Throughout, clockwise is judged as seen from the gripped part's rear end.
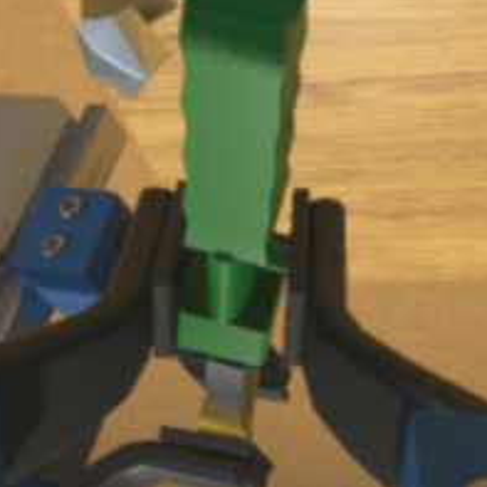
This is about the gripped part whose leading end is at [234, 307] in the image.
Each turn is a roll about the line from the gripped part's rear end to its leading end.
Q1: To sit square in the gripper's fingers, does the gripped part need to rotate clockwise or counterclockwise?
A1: counterclockwise
